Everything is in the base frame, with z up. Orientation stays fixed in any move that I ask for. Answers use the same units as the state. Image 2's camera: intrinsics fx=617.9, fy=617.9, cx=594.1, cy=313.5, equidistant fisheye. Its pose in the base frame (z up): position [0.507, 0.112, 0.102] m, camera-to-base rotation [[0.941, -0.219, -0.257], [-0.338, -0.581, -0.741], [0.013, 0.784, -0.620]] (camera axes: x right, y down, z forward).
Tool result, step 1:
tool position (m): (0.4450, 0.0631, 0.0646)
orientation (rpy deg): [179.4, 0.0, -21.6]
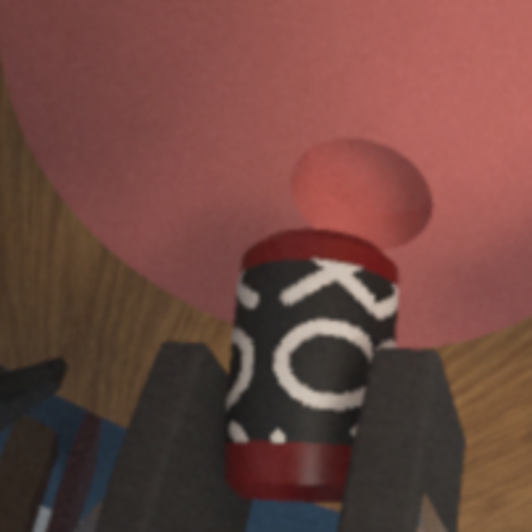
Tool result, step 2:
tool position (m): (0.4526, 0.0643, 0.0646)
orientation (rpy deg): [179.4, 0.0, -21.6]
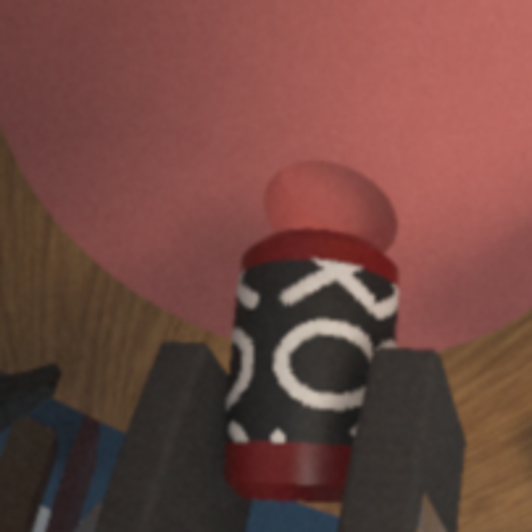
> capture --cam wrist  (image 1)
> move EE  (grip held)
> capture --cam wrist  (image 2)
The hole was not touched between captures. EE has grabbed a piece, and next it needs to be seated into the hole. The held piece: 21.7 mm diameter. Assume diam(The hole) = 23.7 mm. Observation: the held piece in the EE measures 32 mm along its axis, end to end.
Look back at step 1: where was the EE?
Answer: (0.4450, 0.0631, 0.0646)
